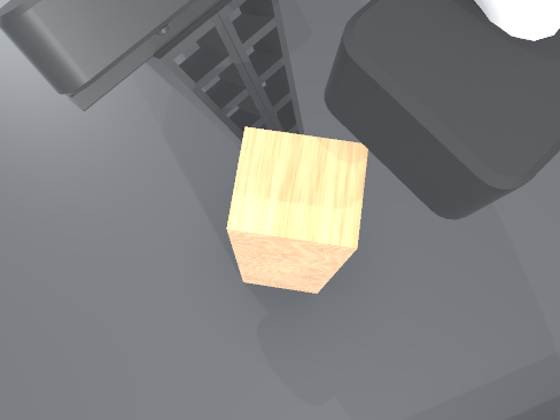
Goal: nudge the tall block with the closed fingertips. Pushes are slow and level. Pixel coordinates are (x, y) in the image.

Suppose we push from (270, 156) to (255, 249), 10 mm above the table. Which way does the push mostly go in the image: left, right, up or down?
down

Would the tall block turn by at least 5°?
Yes.
